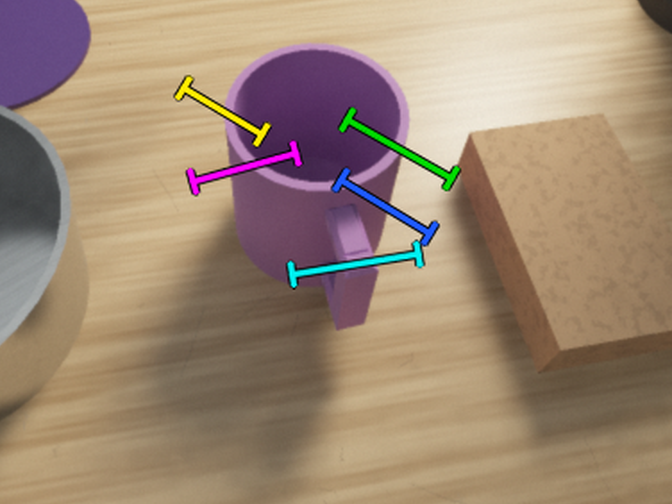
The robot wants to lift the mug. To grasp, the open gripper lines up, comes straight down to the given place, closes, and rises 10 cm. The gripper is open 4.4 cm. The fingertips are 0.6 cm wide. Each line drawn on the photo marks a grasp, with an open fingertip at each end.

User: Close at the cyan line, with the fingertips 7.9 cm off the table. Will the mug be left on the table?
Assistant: Yes.
